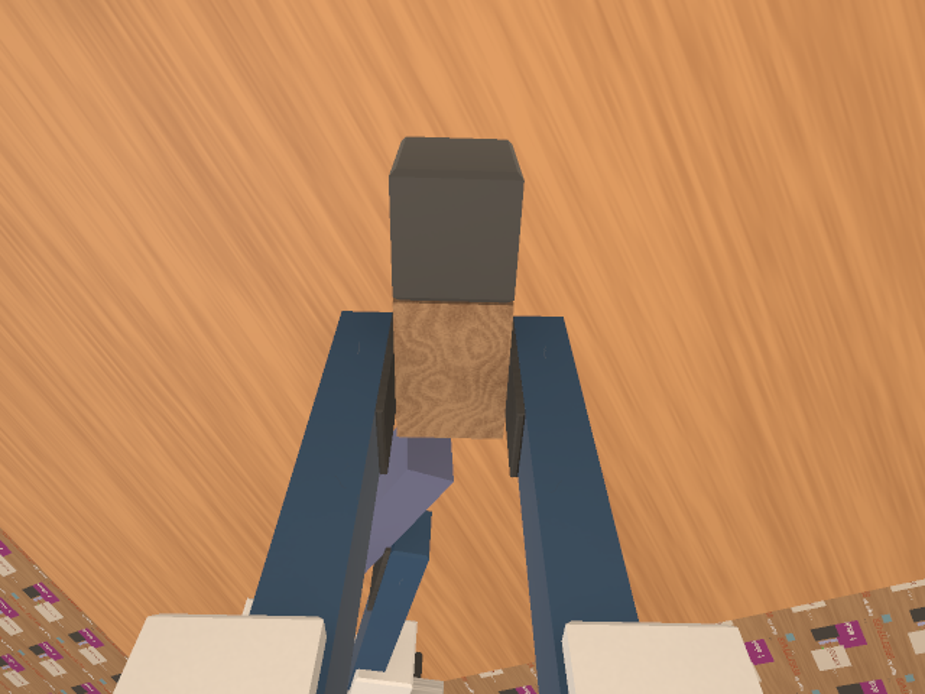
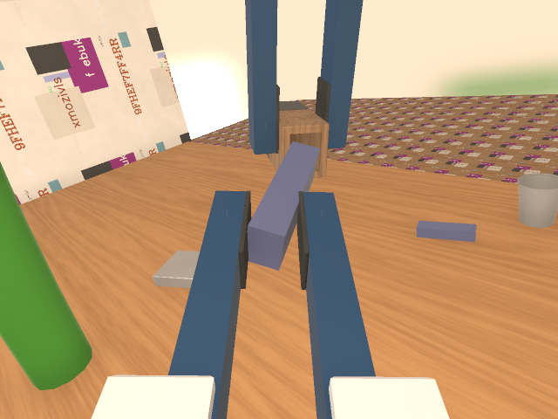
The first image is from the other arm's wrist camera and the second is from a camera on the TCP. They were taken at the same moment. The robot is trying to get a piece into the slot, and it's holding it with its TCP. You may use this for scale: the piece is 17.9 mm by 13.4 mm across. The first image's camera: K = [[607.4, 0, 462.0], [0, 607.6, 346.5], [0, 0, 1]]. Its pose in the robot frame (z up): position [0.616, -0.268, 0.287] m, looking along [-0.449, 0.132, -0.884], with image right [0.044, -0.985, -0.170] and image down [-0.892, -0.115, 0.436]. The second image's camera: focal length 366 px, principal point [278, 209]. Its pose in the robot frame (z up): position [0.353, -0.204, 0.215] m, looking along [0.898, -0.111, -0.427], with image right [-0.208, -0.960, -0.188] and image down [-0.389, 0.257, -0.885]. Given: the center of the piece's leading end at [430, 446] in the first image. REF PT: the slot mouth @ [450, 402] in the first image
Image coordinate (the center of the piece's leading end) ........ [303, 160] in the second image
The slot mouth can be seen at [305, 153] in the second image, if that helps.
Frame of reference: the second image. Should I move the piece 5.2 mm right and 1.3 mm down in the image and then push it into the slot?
Not yet. Swing the piece's rear end 28.3 deg right and 10.1 deg up in the image, pivoting on its tip. Turn it 7.2 deg counterclockwise, as seen from its rear end. Then make that move, and slide it straight in.
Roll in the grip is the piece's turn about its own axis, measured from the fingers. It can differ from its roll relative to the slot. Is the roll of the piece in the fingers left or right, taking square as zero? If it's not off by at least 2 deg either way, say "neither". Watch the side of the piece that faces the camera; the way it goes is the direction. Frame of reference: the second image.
right
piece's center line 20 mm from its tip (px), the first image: [396, 484]
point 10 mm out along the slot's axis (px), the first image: [449, 432]
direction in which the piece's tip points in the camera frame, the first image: [0.50, -0.64, -0.59]
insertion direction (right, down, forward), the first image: [0.03, -0.86, -0.51]
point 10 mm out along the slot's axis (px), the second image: [311, 159]
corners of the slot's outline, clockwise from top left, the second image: [289, 134], [321, 132], [319, 171], [289, 173]
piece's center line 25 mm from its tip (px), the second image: [290, 189]
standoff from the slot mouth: 13.8 mm
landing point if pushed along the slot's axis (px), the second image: [295, 151]
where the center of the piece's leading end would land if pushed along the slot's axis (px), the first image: [430, 404]
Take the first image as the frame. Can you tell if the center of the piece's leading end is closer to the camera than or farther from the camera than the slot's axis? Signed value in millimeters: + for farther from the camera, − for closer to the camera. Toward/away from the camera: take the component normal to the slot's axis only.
-1.2
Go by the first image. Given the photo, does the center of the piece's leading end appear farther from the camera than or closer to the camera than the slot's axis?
closer
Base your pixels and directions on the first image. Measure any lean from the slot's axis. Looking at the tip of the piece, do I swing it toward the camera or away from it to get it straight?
Away
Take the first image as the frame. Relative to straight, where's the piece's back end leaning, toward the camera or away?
It's leaning away from the camera.
